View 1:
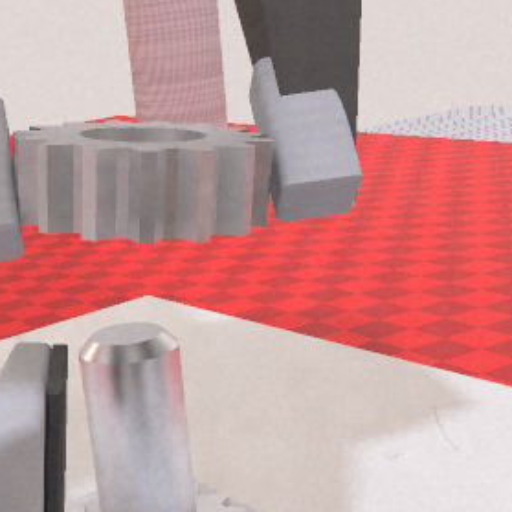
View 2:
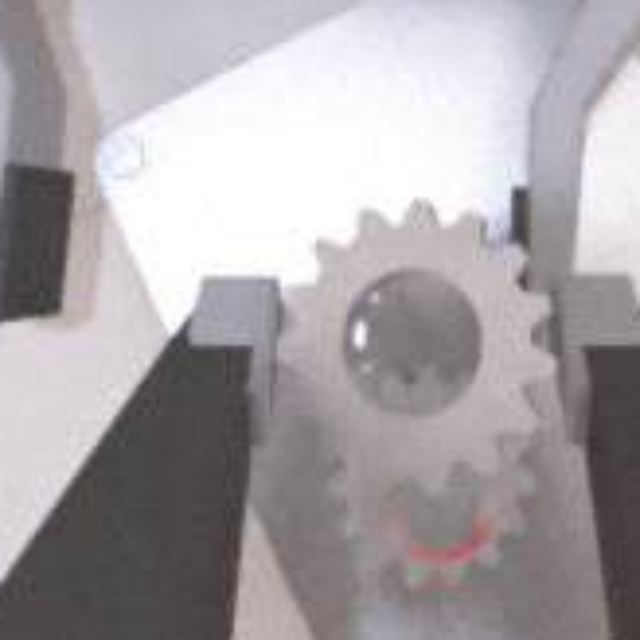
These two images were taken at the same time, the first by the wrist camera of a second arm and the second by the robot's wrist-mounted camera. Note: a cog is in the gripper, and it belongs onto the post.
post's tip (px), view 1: (126,333)
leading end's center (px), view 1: (140,216)
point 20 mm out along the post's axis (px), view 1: (108,182)
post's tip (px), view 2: (438,501)
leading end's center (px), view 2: (422,341)
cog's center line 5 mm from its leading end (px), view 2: (416,342)
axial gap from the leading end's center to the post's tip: 18.6 mm
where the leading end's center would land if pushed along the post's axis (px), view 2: (418,339)
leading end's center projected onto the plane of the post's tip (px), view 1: (158,373)
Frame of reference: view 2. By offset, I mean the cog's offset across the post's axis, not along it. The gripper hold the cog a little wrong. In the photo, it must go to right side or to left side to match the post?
Right side
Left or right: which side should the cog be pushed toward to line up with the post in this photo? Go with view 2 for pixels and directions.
right
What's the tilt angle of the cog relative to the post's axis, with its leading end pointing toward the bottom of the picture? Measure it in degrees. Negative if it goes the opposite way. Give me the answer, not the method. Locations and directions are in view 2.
+1
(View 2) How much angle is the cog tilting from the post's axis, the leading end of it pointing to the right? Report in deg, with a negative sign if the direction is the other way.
+8
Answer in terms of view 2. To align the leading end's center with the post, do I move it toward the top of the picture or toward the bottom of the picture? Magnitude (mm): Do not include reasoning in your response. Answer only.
down, 17.6 mm
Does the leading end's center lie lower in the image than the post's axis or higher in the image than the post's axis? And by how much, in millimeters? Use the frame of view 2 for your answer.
higher, 17.6 mm
